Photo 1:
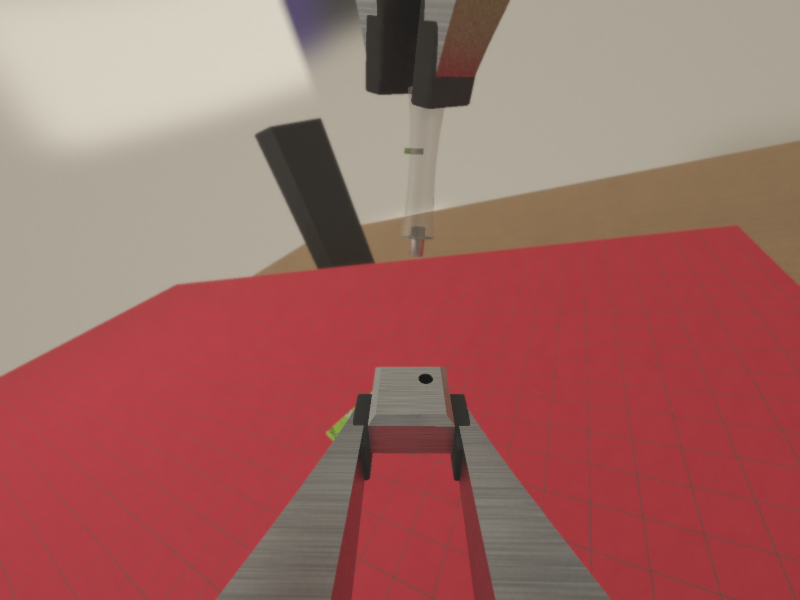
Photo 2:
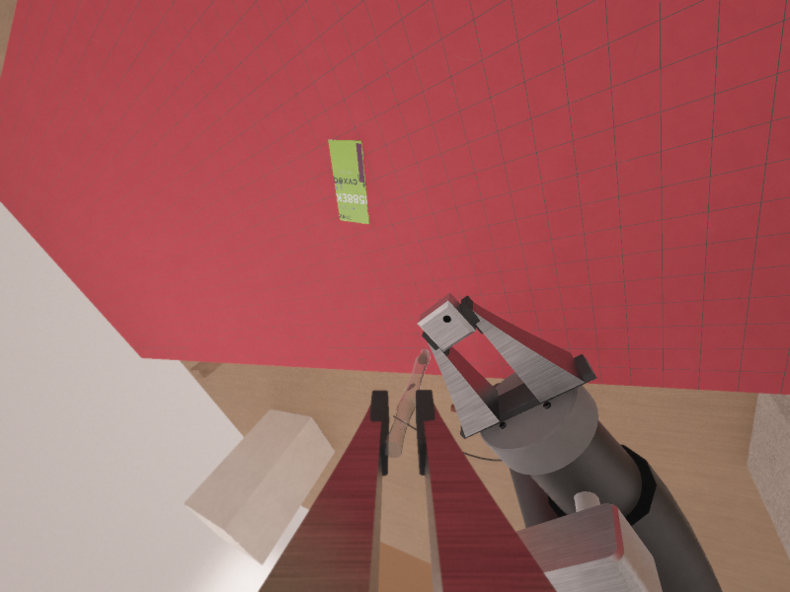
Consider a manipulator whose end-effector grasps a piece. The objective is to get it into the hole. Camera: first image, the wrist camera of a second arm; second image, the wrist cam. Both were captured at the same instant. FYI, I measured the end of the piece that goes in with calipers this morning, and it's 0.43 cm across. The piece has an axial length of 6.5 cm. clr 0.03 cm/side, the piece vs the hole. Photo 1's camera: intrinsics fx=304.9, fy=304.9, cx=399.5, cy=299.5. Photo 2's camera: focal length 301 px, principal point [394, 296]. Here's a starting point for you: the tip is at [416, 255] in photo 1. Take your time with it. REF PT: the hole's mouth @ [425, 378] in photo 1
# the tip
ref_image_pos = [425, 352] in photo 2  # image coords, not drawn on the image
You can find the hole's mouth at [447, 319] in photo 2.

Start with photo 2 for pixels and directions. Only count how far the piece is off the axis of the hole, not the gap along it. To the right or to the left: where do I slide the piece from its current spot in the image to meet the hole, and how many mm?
To the right, 7 mm
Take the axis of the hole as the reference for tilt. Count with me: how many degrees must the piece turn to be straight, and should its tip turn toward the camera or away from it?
6 degrees, toward the camera.
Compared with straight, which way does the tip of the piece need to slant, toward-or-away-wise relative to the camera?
Toward the camera
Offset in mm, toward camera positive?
1 mm
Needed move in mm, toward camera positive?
-1 mm
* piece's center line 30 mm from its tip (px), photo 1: [423, 147]
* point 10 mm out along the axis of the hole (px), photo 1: [426, 357]
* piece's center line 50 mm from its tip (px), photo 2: [402, 417]
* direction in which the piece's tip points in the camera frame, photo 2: [0.25, -0.29, 0.92]
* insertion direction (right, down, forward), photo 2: [0.25, -0.38, 0.89]
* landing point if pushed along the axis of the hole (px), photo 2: [436, 314]
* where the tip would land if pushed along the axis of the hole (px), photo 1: [416, 365]
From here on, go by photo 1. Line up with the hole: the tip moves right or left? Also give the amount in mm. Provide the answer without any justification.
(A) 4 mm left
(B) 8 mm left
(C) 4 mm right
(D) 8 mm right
C
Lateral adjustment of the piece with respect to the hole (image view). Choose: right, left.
Right
